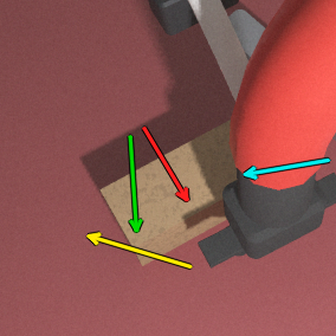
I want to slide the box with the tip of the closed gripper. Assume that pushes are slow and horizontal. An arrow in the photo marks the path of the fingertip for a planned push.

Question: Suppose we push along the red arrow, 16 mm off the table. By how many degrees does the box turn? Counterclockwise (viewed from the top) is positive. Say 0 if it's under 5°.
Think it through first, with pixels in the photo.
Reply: The push goes from (144, 128) to (186, 199).
In the photo, it goes mostly down.
The center of mass is at (185, 194).
The push's line passes through the center of mass.
Pushing down, through the center of mass, slides it with almost no turn.
Answer: 0
